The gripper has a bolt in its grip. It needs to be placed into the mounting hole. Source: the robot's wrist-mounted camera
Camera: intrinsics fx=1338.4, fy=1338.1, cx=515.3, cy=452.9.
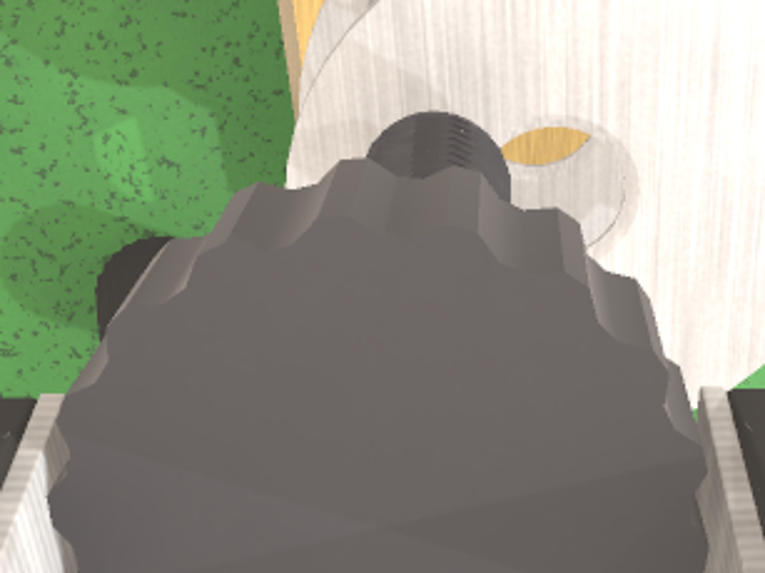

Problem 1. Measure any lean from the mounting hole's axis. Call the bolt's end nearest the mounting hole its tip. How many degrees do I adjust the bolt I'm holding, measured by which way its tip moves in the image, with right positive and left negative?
-2°
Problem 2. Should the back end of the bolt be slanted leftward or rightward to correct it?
It should be slanted rightward.
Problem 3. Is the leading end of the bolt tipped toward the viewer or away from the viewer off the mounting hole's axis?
away
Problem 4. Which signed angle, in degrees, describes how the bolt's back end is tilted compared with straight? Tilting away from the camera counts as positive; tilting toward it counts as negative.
-11°
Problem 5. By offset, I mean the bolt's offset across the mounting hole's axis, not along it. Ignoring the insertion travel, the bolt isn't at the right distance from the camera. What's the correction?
Move it farther from the camera.
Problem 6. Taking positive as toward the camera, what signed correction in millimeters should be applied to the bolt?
-7.4 mm
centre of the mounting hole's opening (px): (552, 197)
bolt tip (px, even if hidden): (435, 183)
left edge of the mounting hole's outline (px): (479, 205)
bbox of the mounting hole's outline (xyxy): [479, 129, 625, 261]
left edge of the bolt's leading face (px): (367, 190)
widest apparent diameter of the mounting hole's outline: 147 px
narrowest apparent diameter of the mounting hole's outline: 130 px
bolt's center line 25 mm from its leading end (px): (425, 247)
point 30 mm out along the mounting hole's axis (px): (572, 316)
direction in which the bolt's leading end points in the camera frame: [-0.01, -0.47, 0.88]
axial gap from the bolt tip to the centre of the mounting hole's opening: 6.6 mm
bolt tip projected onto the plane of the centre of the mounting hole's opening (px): (435, 160)
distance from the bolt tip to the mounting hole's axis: 17.0 mm
